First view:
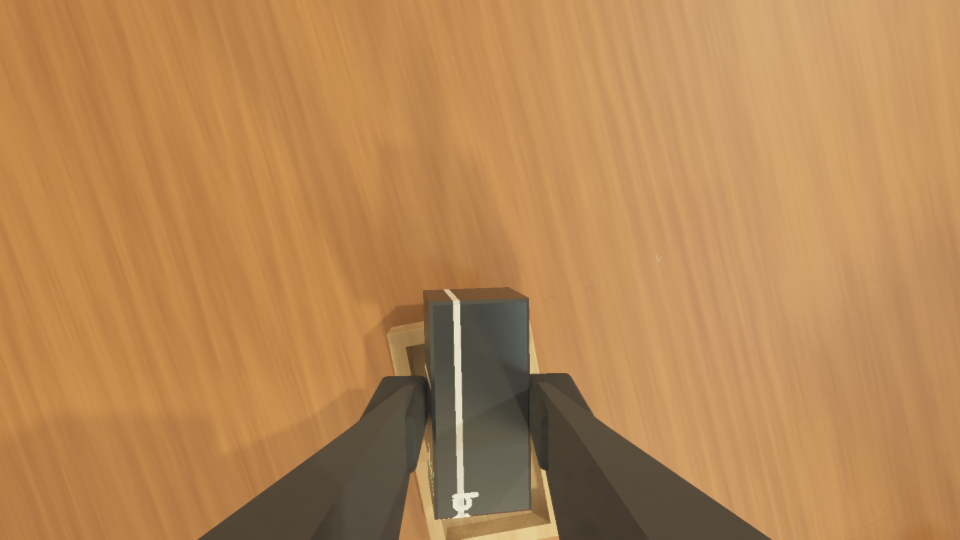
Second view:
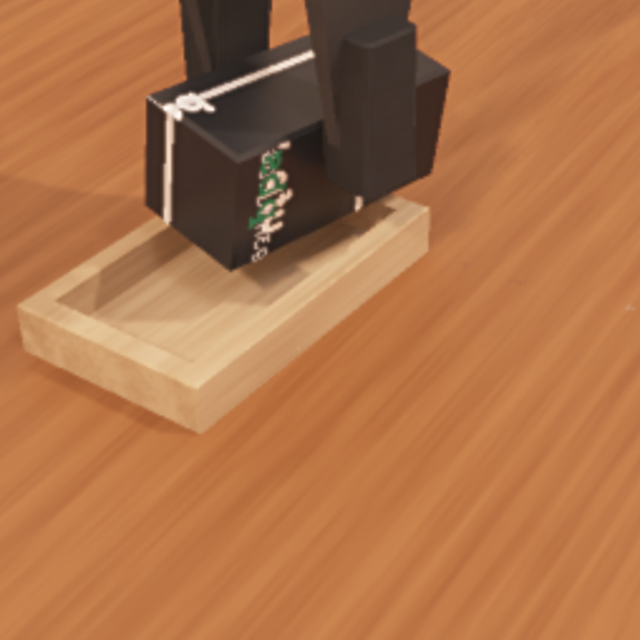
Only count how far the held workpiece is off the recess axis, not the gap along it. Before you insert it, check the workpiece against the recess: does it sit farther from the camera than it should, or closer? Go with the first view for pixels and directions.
Closer

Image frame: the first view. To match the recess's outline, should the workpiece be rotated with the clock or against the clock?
against

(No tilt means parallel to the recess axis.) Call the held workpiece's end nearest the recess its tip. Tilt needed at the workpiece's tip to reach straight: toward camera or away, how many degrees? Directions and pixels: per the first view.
Toward, 2°

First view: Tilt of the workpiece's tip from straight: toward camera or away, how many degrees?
Away, 2°

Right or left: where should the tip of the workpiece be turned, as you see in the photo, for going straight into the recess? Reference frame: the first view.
right

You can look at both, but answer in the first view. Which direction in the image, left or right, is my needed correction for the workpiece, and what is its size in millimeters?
Right, 3.1 mm
